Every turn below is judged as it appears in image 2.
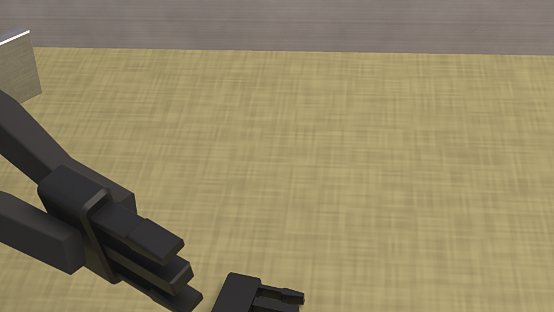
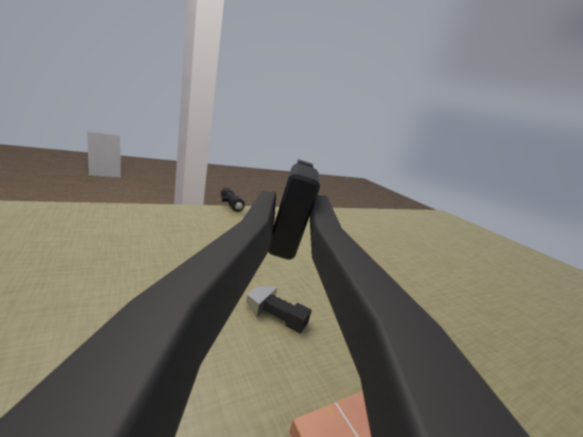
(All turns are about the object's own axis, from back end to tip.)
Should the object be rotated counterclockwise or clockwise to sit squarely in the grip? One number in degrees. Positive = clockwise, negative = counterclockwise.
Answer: -13
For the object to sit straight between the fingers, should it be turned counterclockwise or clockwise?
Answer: counterclockwise
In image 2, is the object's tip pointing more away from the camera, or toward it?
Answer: away
